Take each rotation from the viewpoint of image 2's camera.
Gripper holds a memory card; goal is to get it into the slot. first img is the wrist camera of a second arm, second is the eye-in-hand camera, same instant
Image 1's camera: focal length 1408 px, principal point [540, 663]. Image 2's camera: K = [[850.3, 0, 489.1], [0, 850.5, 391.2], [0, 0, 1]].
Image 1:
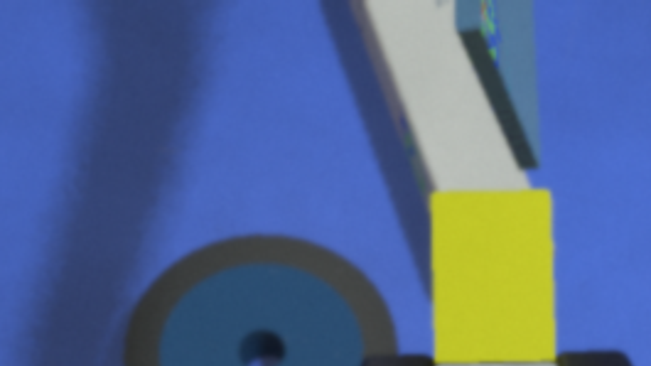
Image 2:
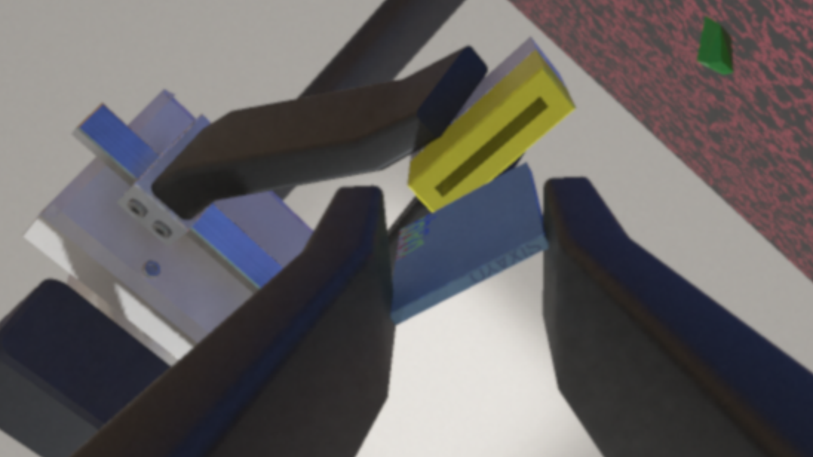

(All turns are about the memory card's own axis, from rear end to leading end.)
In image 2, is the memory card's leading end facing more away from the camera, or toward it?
Away
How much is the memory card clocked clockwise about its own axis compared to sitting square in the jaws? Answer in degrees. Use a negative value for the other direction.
-26.7
